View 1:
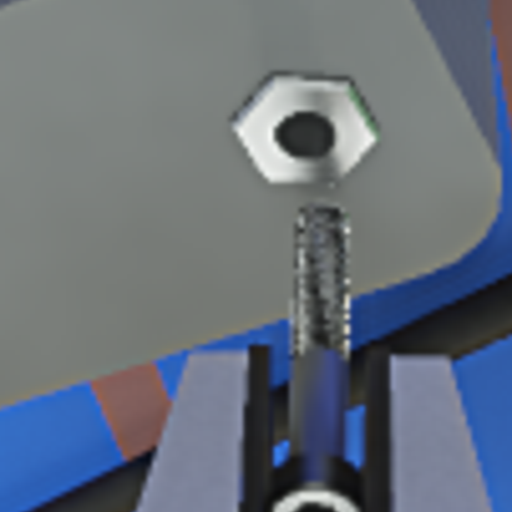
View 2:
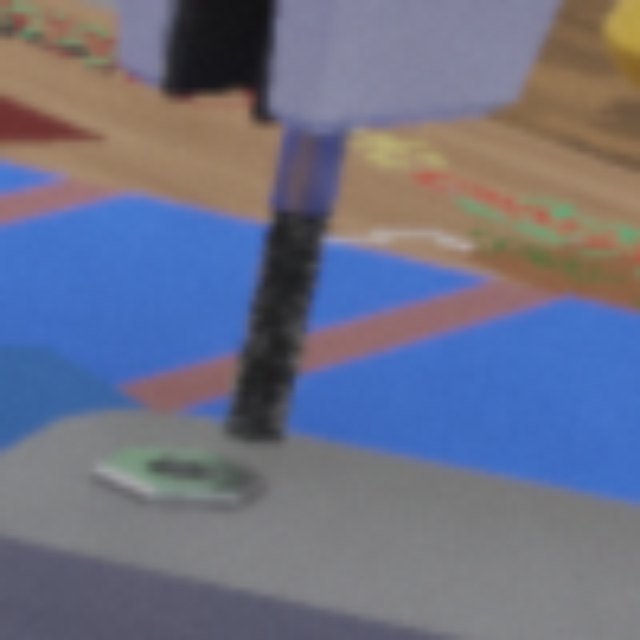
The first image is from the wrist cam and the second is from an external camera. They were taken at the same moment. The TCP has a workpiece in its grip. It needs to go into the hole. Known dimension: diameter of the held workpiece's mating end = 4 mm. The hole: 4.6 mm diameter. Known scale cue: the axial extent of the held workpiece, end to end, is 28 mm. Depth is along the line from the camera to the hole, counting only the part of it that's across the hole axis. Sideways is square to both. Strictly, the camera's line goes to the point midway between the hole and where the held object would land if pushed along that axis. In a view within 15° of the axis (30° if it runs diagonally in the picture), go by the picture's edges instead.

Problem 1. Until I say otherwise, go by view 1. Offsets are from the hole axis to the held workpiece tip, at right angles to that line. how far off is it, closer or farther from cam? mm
farther, 7.1 mm

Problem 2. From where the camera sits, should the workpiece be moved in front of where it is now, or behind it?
in front

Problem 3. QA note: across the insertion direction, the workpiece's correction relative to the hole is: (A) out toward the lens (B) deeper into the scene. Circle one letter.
A

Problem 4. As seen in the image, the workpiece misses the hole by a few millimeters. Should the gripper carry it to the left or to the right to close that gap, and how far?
To the left, 1.4 mm

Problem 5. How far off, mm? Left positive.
-1.4 mm
